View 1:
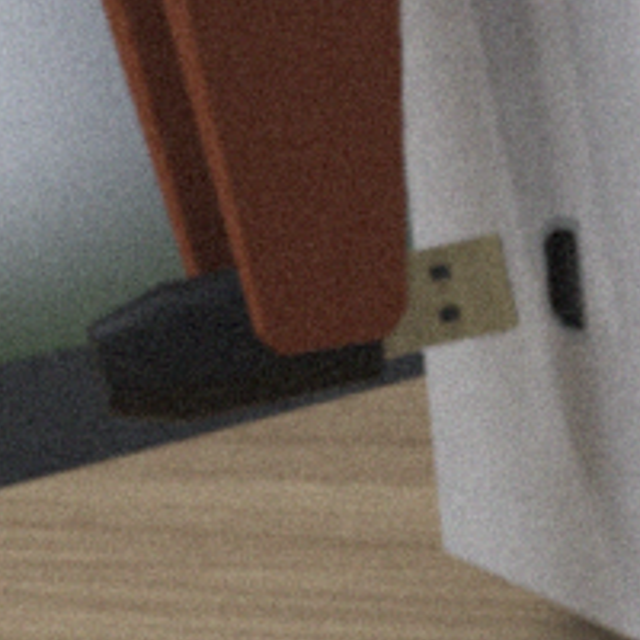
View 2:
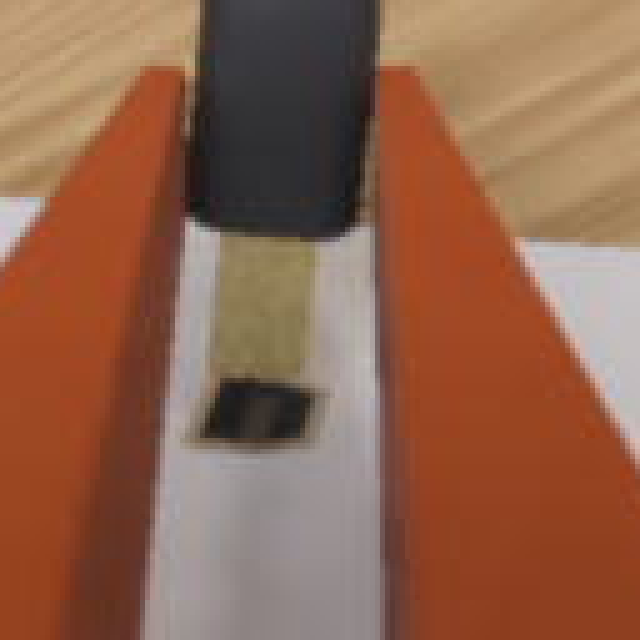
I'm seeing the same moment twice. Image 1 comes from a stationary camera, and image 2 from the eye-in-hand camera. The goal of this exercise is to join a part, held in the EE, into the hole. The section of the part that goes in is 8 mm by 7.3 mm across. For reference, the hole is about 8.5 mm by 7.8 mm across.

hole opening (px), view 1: (563, 277)
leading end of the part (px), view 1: (500, 283)
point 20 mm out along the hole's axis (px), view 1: (339, 308)
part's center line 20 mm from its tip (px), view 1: (271, 332)
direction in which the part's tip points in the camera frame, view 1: [0.95, -0.17, 0.26]
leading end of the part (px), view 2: (257, 350)
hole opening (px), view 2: (259, 412)
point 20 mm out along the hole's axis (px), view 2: (255, 181)
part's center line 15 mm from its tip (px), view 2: (275, 169)
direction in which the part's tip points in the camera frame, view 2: [-0.11, 0.95, 0.31]
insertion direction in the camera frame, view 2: [0.00, 0.93, 0.37]
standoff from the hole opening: 5.7 mm
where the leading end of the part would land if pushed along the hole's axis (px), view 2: (258, 413)
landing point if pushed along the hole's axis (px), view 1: (563, 275)
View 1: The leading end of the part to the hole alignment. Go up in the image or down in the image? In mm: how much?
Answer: 0.2 mm down
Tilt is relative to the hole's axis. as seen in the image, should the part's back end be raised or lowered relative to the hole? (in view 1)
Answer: it should be raised.
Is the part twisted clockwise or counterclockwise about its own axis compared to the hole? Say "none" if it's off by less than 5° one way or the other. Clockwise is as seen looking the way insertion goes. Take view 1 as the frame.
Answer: counterclockwise
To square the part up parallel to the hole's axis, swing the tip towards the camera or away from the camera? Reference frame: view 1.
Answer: away
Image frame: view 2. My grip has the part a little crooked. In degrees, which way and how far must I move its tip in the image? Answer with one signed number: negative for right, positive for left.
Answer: -6°
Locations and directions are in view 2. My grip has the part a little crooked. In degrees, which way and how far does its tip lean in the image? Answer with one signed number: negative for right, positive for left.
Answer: 6°
